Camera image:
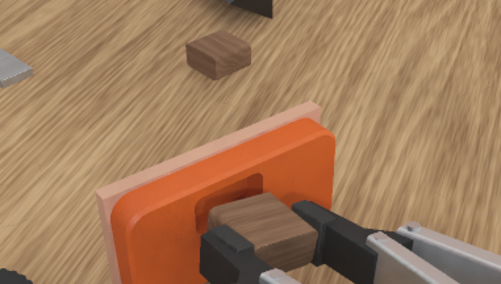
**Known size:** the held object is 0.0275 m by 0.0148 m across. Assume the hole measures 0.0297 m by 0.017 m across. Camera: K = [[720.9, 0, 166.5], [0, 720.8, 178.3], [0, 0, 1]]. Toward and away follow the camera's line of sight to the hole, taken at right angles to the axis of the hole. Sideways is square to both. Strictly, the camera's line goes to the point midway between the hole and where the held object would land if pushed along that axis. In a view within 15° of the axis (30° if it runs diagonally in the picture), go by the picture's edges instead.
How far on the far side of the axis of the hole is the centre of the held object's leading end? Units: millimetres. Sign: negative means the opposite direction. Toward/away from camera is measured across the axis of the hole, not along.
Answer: 0

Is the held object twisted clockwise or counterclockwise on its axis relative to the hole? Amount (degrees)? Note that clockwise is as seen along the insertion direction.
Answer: clockwise, 11°

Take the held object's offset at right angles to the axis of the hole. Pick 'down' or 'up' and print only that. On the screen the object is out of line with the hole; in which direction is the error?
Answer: down

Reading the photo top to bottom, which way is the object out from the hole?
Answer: Toward the bottom
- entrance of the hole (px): (229, 203)
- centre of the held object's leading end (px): (239, 216)
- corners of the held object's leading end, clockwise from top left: (209, 208), (273, 190), (266, 224), (204, 242)
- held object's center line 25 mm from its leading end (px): (282, 256)
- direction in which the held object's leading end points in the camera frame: [-0.50, -0.49, 0.71]
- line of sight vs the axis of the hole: 50°
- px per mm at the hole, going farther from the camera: 1.8
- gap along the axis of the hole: 7 mm
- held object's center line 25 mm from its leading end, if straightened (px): (283, 256)
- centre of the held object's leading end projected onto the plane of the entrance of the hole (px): (227, 205)
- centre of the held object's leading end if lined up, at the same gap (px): (241, 214)
